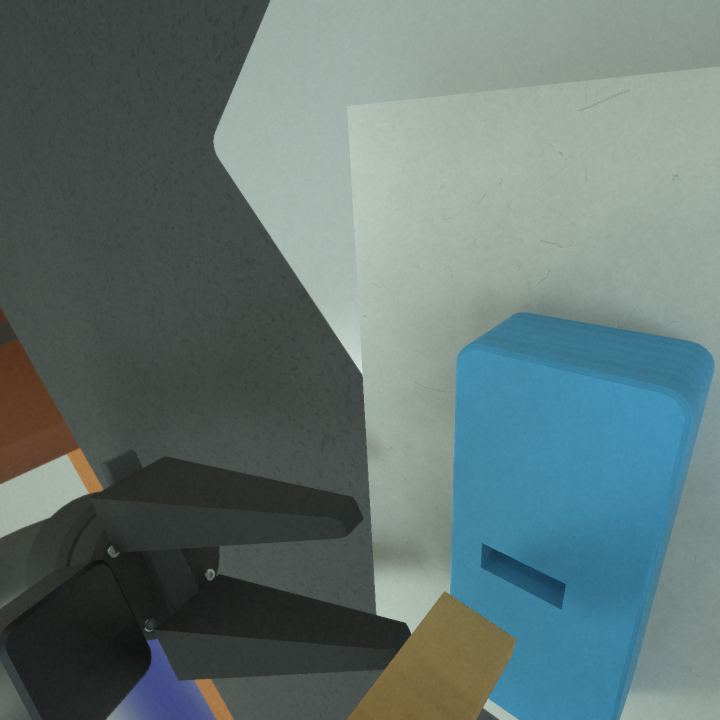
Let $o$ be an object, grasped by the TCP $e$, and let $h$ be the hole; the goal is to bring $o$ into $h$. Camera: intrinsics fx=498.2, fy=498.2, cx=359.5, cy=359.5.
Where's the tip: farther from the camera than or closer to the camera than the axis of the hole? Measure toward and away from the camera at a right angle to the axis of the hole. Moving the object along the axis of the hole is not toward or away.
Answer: farther

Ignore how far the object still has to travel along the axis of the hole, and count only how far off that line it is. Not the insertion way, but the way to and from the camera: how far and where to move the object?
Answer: 9.6 mm closer to the camera

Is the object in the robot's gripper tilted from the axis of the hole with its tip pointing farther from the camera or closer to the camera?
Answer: closer

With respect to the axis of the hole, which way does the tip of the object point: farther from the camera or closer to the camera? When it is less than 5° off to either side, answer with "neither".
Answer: neither

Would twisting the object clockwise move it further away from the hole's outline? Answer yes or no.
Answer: Yes
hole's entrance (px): (520, 575)
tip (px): (477, 621)
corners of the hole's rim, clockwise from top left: (482, 543), (565, 584), (561, 609), (480, 567)
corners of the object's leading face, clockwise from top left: (444, 590), (516, 638), (512, 654), (442, 606)
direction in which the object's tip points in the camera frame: [0.64, -0.39, 0.66]
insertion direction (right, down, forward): [0.64, -0.35, 0.68]
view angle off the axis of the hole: 49.3°
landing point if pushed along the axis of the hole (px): (497, 592)
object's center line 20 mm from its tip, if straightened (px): (426, 696)
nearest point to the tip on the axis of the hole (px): (500, 605)
